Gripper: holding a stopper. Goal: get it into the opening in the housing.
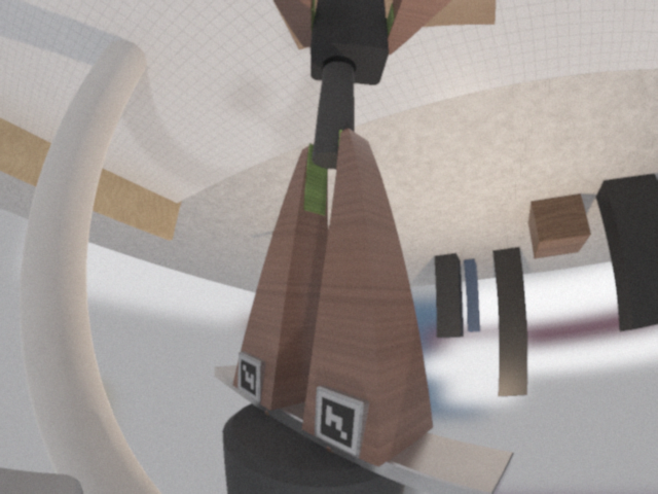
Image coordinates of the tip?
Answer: [338, 71]
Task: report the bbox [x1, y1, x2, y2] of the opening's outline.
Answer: [321, 55, 356, 77]
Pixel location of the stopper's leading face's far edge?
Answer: [337, 80]
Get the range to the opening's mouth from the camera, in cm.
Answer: 14.1 cm
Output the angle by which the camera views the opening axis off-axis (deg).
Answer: 47.5 deg
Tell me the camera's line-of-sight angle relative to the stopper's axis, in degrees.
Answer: 48.3 deg
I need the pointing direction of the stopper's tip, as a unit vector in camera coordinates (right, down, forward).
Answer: [0.06, -0.99, 0.12]
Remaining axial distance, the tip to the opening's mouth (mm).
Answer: 3 mm
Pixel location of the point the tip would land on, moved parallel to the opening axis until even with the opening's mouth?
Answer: [338, 67]
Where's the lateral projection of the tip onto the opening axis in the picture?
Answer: [338, 71]
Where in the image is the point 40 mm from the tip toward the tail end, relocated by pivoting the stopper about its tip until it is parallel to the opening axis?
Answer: [333, 148]
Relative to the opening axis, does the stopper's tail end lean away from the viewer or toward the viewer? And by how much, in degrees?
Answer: 0.0 deg
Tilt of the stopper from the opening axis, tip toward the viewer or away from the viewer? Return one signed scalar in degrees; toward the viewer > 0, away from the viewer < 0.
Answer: 0.0
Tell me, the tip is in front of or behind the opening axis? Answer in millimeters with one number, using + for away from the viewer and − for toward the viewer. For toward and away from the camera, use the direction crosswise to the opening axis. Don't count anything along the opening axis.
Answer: 0
